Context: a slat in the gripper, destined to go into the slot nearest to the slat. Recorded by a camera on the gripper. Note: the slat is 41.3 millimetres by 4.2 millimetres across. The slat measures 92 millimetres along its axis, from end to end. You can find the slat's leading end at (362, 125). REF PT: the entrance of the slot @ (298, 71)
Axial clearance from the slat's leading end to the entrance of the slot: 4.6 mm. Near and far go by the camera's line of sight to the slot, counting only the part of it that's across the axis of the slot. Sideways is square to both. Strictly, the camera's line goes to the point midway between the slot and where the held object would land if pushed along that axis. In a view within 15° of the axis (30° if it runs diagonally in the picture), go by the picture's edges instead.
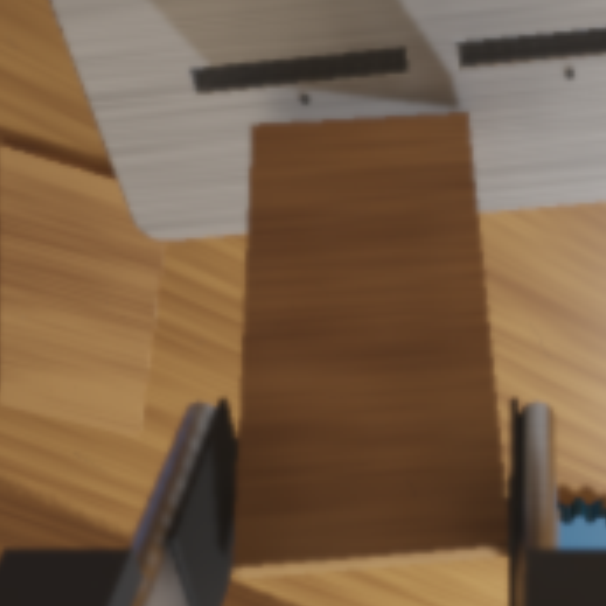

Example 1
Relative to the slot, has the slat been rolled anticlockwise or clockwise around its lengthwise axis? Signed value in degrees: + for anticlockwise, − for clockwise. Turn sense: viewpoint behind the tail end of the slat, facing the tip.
-5
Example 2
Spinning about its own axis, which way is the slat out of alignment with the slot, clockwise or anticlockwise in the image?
It's out clockwise.
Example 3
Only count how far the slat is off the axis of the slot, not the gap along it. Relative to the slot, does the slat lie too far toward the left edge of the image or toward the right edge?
It lies too far toward the right edge.
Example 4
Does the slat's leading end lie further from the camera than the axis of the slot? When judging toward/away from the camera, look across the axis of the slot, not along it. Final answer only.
yes
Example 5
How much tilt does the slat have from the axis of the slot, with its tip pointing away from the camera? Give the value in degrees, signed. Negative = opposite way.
-16
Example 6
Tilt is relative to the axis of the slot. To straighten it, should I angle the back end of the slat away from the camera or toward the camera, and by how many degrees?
Toward the camera, 16 degrees
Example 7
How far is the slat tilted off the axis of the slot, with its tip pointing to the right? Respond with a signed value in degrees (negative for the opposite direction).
-15
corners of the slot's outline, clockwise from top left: (188, 69), (404, 47), (409, 72), (195, 93)
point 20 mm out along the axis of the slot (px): (279, 110)
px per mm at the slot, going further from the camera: 5.0
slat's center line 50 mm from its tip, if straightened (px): (322, 250)
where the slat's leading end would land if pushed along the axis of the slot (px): (364, 116)
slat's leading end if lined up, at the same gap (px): (294, 79)
